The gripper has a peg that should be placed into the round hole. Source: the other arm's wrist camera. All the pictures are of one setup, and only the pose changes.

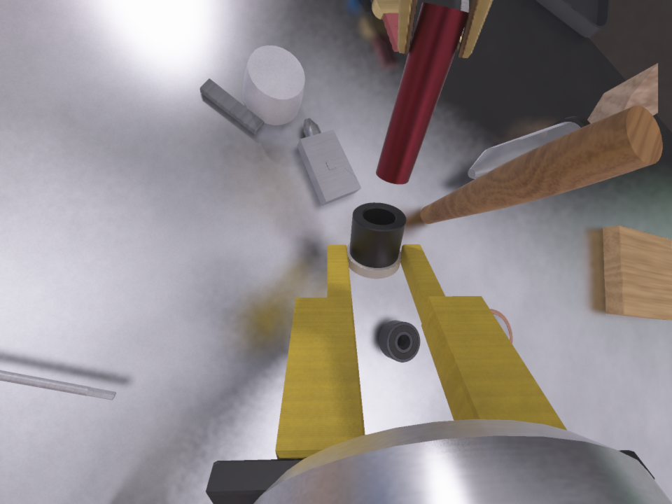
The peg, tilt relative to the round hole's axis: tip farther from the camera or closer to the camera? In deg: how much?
Farther, 1 degree
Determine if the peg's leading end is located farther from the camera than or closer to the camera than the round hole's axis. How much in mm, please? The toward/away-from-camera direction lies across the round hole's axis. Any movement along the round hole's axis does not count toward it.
Closer, 0.1 mm
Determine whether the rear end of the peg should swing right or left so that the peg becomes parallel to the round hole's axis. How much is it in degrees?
Left, 8 degrees
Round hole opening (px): x=379, y=215
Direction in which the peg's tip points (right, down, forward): [-0.17, 0.74, 0.65]

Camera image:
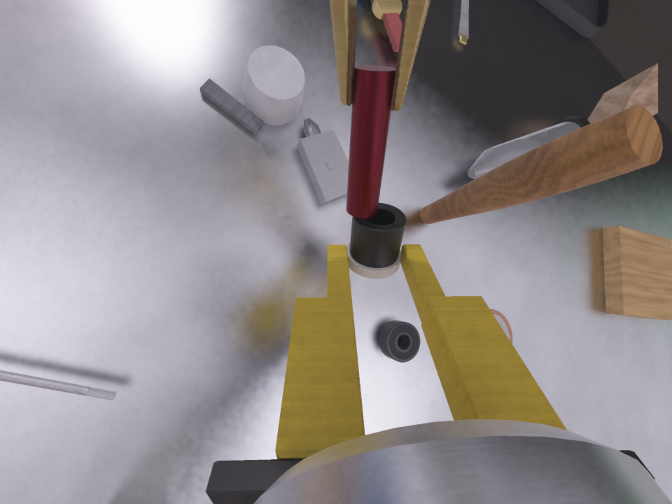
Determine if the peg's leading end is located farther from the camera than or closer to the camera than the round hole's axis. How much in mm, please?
Closer, 2.0 mm
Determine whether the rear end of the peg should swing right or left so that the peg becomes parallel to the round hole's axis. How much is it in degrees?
Right, 1 degree
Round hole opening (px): x=379, y=215
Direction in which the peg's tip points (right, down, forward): [-0.03, 0.77, 0.63]

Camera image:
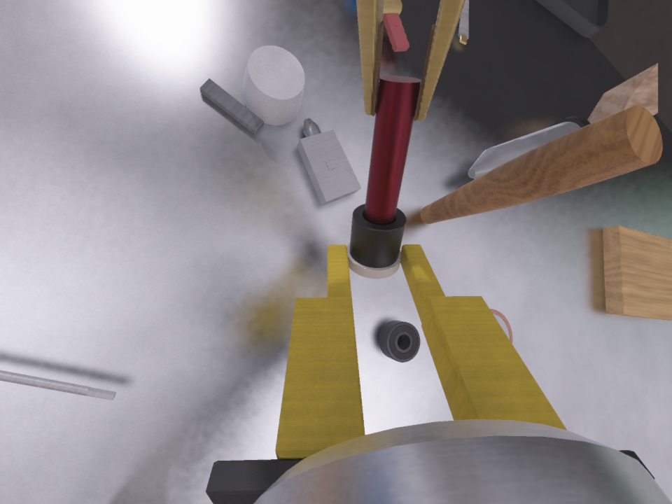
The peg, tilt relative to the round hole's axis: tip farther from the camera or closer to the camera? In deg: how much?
0 degrees
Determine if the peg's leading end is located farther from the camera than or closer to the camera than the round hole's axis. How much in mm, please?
0.0 mm
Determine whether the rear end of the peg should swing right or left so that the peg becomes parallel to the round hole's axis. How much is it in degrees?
0 degrees
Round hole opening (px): x=379, y=215
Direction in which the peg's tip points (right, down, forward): [-0.04, 0.77, 0.63]

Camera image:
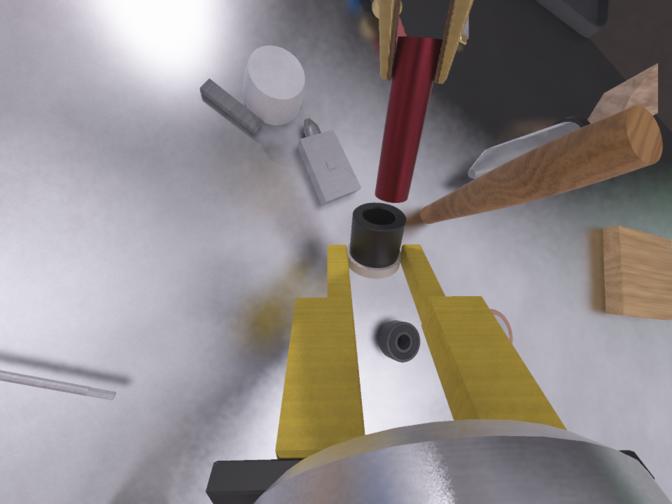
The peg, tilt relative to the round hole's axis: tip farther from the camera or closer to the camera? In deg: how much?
Closer, 3 degrees
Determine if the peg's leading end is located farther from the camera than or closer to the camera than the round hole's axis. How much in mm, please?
Closer, 2.1 mm
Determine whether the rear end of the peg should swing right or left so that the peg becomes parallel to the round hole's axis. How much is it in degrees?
0 degrees
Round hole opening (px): x=379, y=215
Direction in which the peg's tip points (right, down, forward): [-0.06, 0.81, 0.59]

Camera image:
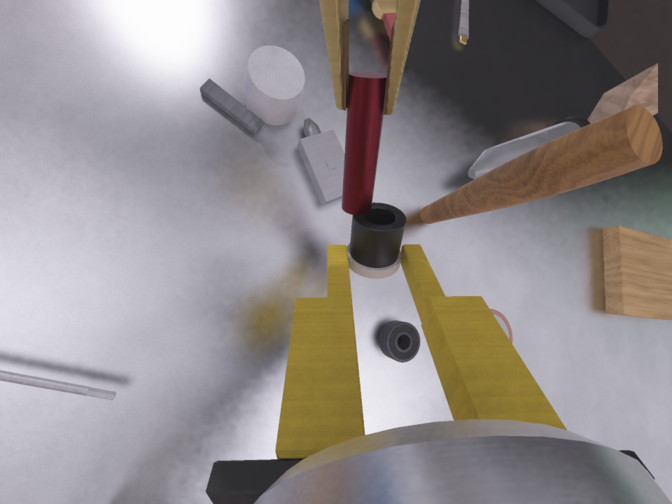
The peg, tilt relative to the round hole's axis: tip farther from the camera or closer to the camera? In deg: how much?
0 degrees
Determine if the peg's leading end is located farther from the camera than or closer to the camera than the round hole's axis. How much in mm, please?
Farther, 4.3 mm
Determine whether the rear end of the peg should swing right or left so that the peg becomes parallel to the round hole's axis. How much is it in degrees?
0 degrees
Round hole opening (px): x=379, y=215
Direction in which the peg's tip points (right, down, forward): [-0.04, 0.77, 0.63]

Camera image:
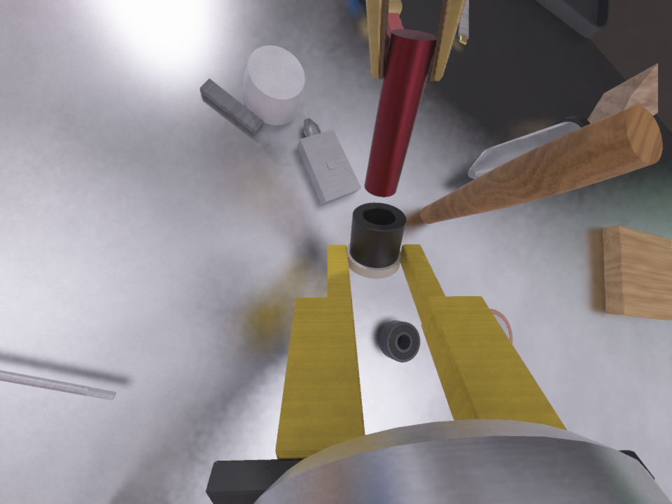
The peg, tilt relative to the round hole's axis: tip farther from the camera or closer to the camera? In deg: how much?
Farther, 7 degrees
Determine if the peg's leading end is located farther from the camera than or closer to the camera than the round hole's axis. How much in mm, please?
Farther, 1.3 mm
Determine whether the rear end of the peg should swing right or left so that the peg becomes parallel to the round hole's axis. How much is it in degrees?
Left, 4 degrees
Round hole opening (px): x=379, y=215
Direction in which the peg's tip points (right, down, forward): [-0.08, 0.68, 0.73]
